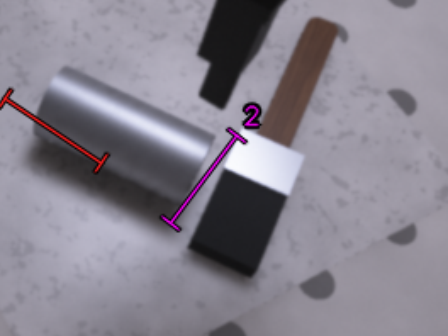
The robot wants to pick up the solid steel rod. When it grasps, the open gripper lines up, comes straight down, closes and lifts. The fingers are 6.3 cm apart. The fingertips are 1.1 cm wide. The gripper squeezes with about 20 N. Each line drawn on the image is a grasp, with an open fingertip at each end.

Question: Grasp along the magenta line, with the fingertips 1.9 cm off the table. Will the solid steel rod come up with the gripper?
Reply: No.
